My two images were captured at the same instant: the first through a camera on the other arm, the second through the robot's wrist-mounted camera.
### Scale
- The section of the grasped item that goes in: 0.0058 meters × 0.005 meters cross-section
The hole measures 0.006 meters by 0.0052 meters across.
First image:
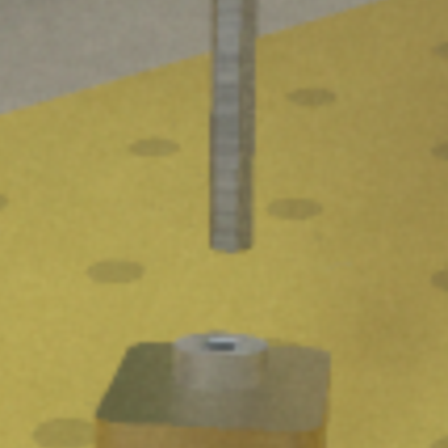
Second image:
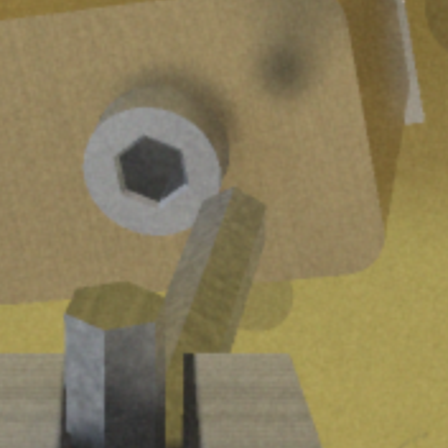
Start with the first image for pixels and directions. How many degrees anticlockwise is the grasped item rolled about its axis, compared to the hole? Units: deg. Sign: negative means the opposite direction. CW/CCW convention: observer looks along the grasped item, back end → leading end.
-11
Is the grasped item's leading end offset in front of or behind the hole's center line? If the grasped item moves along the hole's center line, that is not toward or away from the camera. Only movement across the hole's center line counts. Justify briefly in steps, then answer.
The first image: leading end at (230, 249), hole at (220, 344)
The second image: leading end at (235, 217), hole at (151, 172)
Let g be the gap along the axis, d the offset away from the first image's camera, and s the offset to the right in the first image
s ≈ 0.8 mm
In the first image it looks 12.1 mm out along the axis: 0.97 g + 0.25 d = 12.1
In the second image it looks 7.4 mm across the axis (right is positive): 0.79 d + 0.61 s = 7.4
Solving: g = 10.2 mm, d = 8.7 mm
Answer: Behind
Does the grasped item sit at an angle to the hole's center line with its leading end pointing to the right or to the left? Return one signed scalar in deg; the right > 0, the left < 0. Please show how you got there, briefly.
Leading end at (230, 249)
20 mm back along its center line: (232, 89)
If it were straight, that would be at (237, 89)
The difference has a component of 4.1 px to the left
At about 8.09 px/mm, that's 4.1 / 8.09 = 0.5 mm
Its back end leans asin(0.5 / 20) = 1° that way, so its leading end points to the right
Answer: +1
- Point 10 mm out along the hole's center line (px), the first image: (223, 265)
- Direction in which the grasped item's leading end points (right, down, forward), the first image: [0.05, 0.93, 0.36]
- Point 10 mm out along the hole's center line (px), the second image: (127, 226)
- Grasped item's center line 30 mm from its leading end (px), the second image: (164, 418)
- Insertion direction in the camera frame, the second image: [0.20, -0.34, 0.92]
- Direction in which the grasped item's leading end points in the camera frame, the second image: [0.20, -0.32, 0.93]
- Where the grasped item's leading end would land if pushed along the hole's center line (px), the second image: (253, 162)
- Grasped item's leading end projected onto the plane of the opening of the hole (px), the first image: (227, 327)
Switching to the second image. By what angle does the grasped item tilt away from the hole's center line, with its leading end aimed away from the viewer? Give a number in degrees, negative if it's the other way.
+1
